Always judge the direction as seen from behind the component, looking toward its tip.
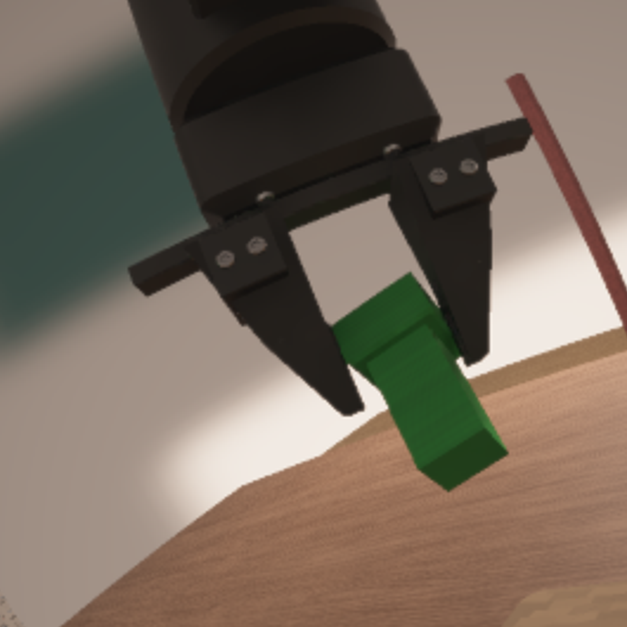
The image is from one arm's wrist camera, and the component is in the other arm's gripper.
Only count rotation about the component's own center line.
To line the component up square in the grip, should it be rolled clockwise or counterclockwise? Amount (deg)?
19 deg counterclockwise
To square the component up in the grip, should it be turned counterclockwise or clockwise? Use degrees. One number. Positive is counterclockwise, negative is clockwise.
19
